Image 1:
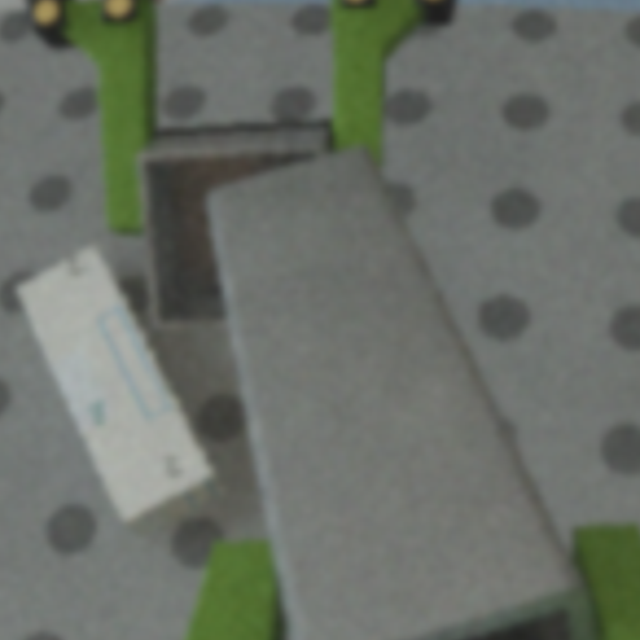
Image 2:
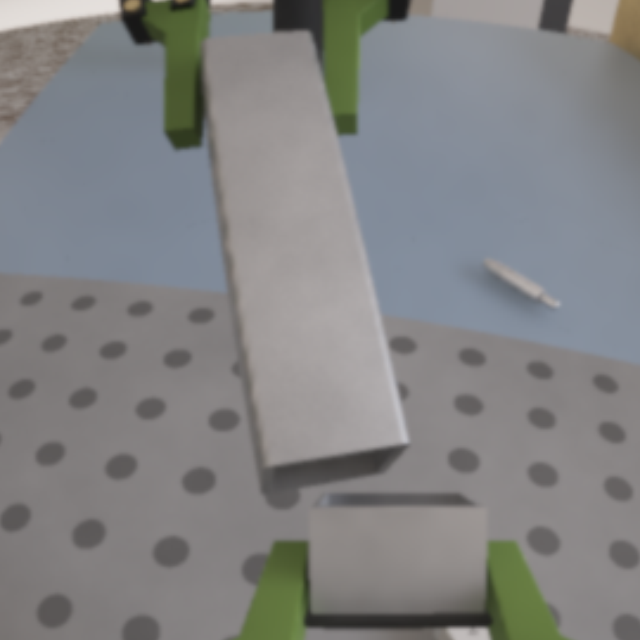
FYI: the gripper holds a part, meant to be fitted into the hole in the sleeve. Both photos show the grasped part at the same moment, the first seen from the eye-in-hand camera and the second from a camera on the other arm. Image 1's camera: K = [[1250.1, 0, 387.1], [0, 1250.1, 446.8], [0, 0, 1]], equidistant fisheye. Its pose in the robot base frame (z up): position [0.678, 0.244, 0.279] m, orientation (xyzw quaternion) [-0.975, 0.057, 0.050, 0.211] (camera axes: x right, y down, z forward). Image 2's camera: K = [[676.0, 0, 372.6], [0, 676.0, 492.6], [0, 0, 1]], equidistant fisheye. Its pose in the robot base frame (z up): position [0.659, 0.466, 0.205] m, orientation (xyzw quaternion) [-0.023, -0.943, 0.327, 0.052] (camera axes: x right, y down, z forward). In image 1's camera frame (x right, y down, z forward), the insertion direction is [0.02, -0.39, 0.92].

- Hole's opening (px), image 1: x=234, y=239
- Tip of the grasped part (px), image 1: x=307, y=239
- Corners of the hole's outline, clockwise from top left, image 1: x=144, y=161, x=314, y=151, x=323, y=317, x=159, y=323
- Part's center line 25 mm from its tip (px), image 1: x=328, y=305
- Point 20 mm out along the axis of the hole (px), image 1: x=219, y=266
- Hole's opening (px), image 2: x=395, y=498
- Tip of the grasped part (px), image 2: x=330, y=470
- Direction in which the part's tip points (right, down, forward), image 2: [0.20, 0.97, -0.14]
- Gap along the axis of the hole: 6 mm
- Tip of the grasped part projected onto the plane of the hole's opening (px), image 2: x=330, y=499
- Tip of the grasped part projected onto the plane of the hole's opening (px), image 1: x=309, y=232
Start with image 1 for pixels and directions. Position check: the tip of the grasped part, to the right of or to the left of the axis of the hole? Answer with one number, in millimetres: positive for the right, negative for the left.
+14
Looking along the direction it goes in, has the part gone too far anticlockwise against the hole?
Yes
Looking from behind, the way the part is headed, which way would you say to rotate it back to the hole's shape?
Clockwise.
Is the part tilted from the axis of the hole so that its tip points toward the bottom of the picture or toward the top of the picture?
Up
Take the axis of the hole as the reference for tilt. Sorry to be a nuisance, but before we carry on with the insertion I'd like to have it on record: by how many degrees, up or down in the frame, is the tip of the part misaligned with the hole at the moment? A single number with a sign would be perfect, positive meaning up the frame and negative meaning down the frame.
+13°
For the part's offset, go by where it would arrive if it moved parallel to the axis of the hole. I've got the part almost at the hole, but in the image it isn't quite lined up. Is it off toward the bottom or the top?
top
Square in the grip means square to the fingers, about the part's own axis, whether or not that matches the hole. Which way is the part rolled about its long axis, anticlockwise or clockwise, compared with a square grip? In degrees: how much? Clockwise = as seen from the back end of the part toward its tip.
11 deg anticlockwise
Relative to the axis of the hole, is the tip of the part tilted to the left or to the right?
Left
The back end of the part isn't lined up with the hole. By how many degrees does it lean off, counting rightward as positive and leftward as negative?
+12°
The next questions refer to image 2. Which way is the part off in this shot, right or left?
It's off to the left.
